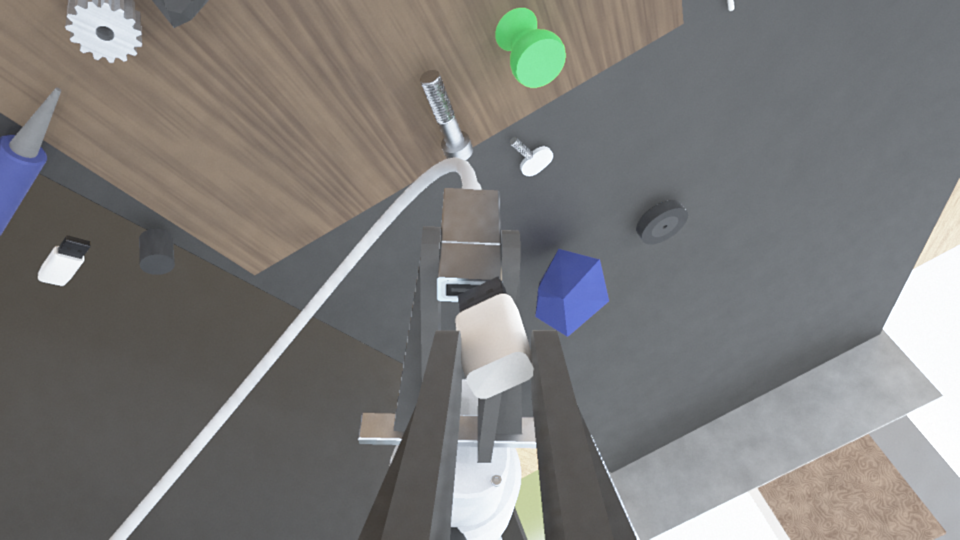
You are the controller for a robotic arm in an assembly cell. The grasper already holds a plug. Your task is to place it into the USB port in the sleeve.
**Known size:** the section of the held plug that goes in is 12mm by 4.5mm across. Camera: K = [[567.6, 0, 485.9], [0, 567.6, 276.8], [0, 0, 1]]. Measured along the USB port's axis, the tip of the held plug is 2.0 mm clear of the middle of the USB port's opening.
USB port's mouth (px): (469, 290)
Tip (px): (481, 291)
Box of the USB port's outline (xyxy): [445, 283, 494, 297]
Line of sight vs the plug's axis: 30 degrees
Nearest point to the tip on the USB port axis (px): (469, 296)
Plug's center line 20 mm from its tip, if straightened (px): (481, 355)
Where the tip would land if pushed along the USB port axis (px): (481, 286)
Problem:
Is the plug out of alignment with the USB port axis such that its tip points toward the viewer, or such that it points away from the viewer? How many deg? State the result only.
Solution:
20 degrees away
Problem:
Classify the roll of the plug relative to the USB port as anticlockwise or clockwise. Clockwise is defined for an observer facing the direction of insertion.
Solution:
Anticlockwise
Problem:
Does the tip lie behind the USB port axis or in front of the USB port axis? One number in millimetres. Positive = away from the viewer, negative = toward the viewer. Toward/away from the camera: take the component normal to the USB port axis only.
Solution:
-2
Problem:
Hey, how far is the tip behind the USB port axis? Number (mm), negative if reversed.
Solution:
-2
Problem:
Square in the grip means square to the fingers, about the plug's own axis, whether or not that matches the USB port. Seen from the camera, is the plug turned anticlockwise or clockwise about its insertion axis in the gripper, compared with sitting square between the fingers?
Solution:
Anticlockwise
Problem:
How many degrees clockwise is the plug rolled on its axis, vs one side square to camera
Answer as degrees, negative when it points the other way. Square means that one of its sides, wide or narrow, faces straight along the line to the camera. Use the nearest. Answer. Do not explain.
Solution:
-14
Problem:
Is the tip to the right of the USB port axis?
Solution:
Yes
